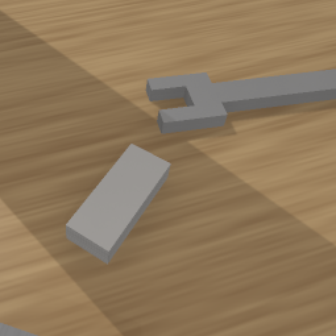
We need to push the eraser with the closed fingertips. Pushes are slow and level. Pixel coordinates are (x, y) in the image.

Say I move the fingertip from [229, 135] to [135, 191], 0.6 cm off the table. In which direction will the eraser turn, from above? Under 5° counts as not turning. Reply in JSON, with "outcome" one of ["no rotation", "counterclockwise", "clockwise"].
{"outcome": "no rotation"}
